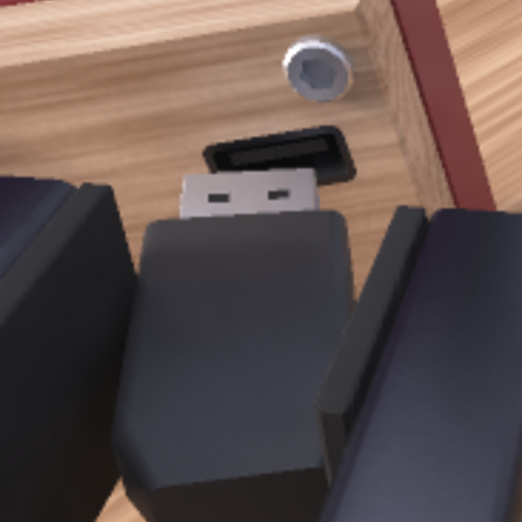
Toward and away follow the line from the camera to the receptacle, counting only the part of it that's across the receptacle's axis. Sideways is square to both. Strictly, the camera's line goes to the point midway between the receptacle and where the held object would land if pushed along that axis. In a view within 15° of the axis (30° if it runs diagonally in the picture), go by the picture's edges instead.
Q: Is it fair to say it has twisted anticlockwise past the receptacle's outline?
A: No
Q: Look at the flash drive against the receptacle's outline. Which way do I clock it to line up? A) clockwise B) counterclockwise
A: B
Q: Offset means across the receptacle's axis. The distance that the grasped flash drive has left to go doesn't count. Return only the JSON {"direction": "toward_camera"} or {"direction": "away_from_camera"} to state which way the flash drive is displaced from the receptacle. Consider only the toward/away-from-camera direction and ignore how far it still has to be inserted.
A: {"direction": "away_from_camera"}
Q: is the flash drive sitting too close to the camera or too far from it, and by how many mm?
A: too far from the camera, 2 mm
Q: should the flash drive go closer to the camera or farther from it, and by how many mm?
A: closer to the camera, 2 mm
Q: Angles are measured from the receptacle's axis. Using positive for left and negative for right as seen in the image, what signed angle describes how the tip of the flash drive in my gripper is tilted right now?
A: 7°
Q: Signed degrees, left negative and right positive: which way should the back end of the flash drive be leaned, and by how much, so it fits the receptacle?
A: -7°
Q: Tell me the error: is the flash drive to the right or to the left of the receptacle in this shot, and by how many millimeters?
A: To the left, 2 millimeters
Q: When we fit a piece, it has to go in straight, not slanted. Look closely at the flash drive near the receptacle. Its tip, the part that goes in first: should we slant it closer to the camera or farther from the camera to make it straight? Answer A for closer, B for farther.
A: A
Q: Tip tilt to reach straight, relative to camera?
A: 5° toward the camera.
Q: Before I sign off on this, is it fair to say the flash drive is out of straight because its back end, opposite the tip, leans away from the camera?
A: No
